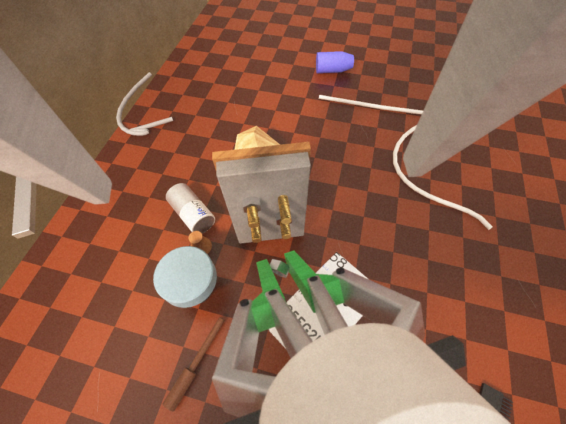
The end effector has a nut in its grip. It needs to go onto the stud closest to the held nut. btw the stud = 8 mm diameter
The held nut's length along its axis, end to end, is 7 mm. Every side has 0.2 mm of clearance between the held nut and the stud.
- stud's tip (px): x=286, y=221
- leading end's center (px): x=281, y=263
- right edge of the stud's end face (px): x=291, y=220
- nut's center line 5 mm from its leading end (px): x=278, y=270
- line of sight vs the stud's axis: 61°
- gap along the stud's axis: 32 mm
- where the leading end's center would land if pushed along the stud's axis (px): x=275, y=222
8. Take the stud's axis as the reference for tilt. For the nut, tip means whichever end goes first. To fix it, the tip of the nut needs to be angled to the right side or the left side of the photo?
It needs to be angled to the left side.
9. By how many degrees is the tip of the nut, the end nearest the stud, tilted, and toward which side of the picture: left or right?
31° to the right
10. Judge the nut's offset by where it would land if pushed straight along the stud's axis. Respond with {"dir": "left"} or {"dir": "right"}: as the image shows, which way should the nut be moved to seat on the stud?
{"dir": "right"}
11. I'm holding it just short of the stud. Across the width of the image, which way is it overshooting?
To the left.
